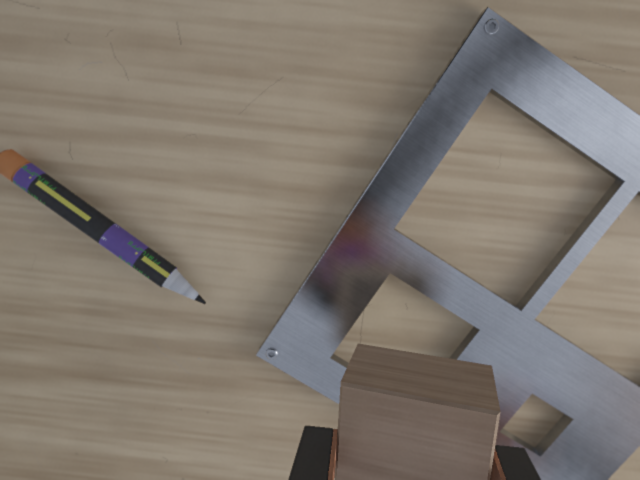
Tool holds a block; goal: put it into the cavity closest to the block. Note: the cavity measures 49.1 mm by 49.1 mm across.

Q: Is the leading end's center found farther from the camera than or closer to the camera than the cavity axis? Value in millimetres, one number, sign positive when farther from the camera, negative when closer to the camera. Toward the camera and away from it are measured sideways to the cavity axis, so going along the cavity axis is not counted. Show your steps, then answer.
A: Leading end at [416, 411], cavity at [404, 344]
Gap along the axis ≈ 43.8 mm
Pushed straight in, it lands at [399, 354]
Its miss has a component of 9.2 px farther from the camera
Scale that way ≈ 2.01 px/mm
Offset = 9.2 / 2.01 = 4.6 mm
=> 4.6
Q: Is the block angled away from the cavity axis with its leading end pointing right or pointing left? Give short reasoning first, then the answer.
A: Leading end at [416, 411]
20 mm back along its center line: [412, 445]
If it were straight, that would be at [427, 447]
The difference has a component of 13.7 px left
At about 3.08 px/mm, that's 13.7 / 3.08 = 4.4 mm
Its back end leans asin(4.4 / 20) = 13° that way, so its leading end points right
=> Right
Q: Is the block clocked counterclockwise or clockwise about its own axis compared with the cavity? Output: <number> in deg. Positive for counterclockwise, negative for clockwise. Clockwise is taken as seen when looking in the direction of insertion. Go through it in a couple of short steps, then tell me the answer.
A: Across its leading end, its midline runs from [356, 399] to [480, 423]
Matched to the cavity, that would run from [366, 374] to [468, 448]
So it's rolled about 30° counterclockwise
=> 30
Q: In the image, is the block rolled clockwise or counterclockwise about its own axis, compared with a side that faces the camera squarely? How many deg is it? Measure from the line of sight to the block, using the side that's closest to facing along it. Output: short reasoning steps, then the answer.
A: Across its leading end, its midline runs from [356, 399] to [480, 423]
Square to the camera, that would run from [356, 398] to [480, 424]
So it's rolled about 1° counterclockwise
=> Counterclockwise, 1°
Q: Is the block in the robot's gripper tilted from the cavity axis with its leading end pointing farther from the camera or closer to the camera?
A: Farther
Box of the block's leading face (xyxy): [352, 344, 488, 477]
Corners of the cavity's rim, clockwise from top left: [390, 273], [480, 329], [416, 410], [329, 358]
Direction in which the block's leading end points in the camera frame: [0.27, -0.21, 0.94]
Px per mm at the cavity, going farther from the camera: 2.0
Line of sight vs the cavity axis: 27°
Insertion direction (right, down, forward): [0.03, -0.23, 0.97]
